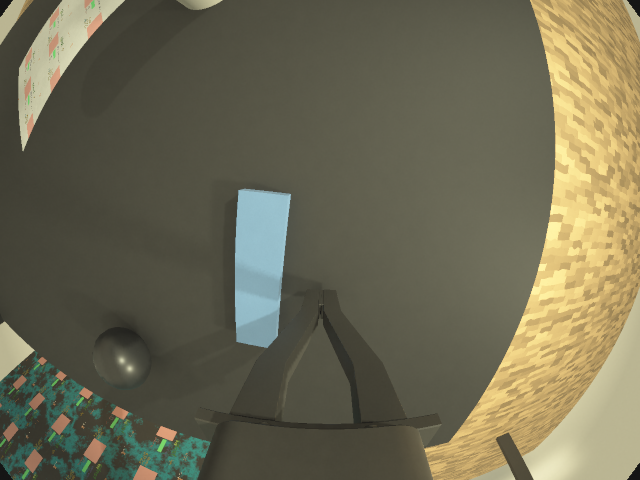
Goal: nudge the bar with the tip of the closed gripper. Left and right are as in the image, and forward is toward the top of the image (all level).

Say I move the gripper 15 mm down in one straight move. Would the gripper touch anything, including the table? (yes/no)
yes

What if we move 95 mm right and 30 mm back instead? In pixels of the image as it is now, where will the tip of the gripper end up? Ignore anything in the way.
(434, 323)

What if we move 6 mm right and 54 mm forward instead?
(329, 223)
